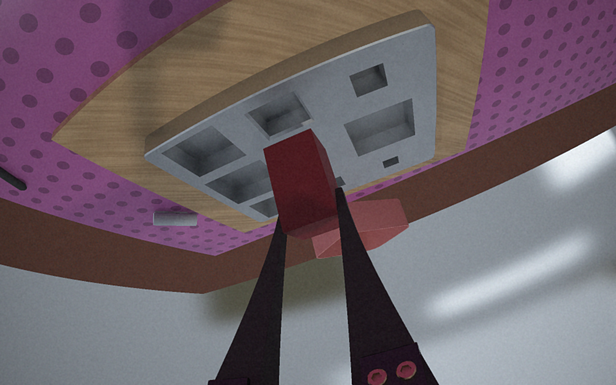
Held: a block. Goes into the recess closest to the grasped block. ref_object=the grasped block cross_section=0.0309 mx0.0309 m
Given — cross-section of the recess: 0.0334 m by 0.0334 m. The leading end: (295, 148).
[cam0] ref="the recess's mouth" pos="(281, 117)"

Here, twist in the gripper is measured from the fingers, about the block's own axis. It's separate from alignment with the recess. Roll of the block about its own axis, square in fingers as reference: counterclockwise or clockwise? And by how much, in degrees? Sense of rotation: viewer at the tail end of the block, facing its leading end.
0°
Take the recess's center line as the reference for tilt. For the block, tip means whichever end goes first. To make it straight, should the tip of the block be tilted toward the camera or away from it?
The tip should be tilted 4° away from the camera.
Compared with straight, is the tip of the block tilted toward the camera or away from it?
The tip is tilted 4° toward the camera.
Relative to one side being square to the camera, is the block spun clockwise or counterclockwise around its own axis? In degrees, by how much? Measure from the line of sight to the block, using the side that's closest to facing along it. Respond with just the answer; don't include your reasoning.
Counterclockwise, 14°
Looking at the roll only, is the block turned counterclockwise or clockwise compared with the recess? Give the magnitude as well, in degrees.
0°
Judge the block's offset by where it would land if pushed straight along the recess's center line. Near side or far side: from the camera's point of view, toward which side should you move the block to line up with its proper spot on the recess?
Far side
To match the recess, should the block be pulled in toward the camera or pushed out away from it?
Pushed out
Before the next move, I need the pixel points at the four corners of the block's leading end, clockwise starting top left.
(262, 148), (310, 127), (325, 149), (283, 166)
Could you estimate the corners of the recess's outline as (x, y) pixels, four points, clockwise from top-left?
(247, 114), (294, 93), (311, 120), (270, 138)
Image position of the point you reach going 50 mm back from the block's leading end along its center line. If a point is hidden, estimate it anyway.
(317, 224)
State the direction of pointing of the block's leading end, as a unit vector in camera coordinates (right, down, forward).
[-0.26, -0.90, 0.36]
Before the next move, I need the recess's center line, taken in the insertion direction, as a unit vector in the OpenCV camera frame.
[-0.23, -0.88, 0.42]
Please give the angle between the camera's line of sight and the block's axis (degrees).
61°
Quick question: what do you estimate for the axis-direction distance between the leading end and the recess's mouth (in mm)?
29.4 mm
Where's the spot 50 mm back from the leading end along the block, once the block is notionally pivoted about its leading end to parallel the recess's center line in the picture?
(315, 222)
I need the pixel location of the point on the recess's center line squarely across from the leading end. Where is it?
(289, 152)
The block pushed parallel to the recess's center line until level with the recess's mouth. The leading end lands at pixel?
(286, 113)
